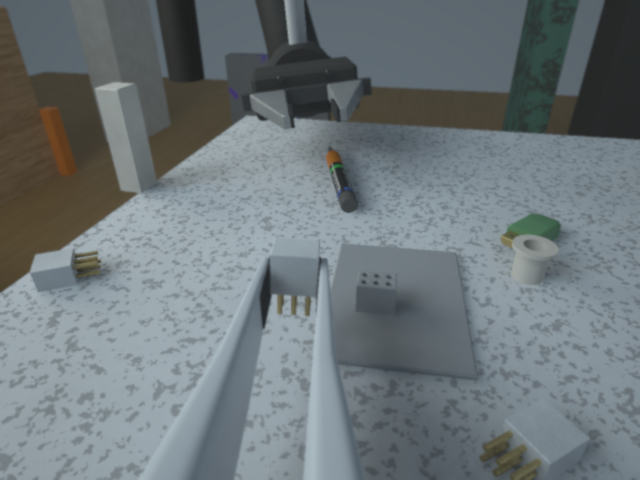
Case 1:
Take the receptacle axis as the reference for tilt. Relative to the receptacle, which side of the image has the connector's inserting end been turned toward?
Left

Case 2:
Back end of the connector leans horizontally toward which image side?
Right

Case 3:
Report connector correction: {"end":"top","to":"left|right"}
{"end":"top","to":"left"}

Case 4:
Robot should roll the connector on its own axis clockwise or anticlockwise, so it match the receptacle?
clockwise

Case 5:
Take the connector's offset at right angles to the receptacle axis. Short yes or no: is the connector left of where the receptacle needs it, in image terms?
Yes

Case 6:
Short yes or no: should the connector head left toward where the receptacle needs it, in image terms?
No

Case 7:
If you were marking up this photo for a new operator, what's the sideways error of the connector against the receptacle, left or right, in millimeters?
Left, 32.7 mm

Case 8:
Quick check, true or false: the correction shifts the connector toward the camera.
False
